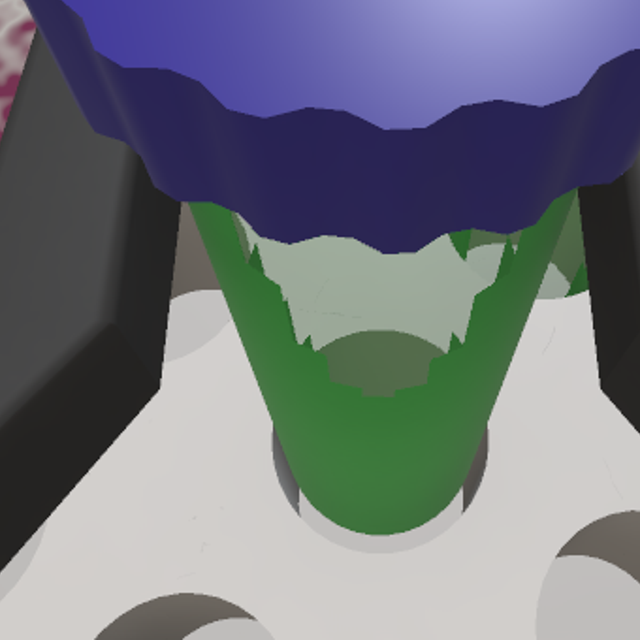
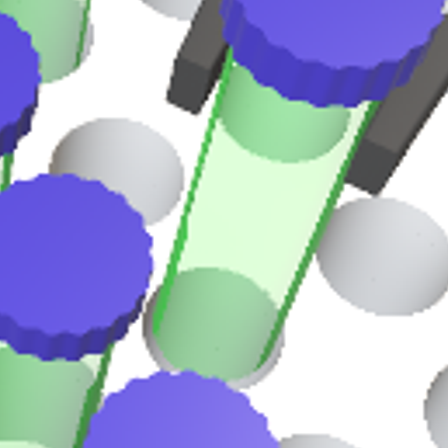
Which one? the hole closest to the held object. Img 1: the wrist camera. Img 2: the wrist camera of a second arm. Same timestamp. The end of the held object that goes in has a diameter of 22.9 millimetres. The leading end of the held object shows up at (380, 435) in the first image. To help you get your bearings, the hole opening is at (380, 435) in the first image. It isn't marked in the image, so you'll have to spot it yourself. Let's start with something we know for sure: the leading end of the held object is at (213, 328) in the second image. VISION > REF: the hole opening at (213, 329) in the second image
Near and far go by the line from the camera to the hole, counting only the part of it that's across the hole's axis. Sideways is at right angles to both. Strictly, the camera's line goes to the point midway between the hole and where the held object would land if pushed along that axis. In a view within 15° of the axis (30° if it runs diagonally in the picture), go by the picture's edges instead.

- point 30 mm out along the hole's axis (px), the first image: (379, 367)
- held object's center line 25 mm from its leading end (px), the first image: (380, 379)
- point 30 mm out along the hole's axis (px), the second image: (242, 249)
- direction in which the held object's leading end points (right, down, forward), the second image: [0.00, 0.45, 0.89]
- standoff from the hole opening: 0.2 mm
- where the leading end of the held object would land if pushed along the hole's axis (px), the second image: (213, 329)
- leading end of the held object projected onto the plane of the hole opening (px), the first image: (380, 436)
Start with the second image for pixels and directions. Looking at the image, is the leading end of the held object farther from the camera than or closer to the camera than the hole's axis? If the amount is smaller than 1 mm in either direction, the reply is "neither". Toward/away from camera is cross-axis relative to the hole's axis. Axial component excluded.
neither
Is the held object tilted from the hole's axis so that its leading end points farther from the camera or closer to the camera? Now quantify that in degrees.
0°
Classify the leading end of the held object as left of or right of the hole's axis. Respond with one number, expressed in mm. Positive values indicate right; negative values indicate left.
0.0
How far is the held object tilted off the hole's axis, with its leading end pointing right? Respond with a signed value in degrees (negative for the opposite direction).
0
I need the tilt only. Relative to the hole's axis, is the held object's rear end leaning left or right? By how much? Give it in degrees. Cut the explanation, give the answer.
0°
